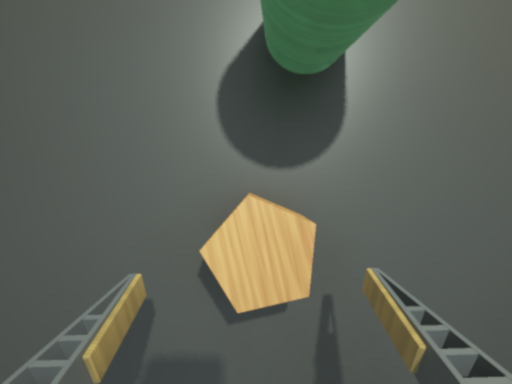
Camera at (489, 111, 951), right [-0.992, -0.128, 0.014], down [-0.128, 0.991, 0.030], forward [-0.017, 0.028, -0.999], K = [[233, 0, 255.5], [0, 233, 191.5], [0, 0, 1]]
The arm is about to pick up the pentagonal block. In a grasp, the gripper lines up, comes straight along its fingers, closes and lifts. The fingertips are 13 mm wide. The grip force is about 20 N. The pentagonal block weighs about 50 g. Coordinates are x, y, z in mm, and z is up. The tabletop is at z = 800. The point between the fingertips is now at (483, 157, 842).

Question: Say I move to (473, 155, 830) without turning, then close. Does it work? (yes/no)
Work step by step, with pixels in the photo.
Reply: Open fingertips: (174, 274) and (372, 269)
Their height above the table: 30 mm
Way in: clear.
The fingers overlap it by 8 mm from their tips.
Width at the pads: 50 mm
Once gripped, the pads press on it about 20° from head-on.
Weight: about 50 g
Center of mass: (260, 246)
The pads can hold that.
Answer: yes

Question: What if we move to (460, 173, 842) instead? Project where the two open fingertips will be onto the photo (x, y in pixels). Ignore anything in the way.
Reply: (188, 324) and (406, 318)

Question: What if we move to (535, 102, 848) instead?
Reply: (31, 152) and (271, 148)
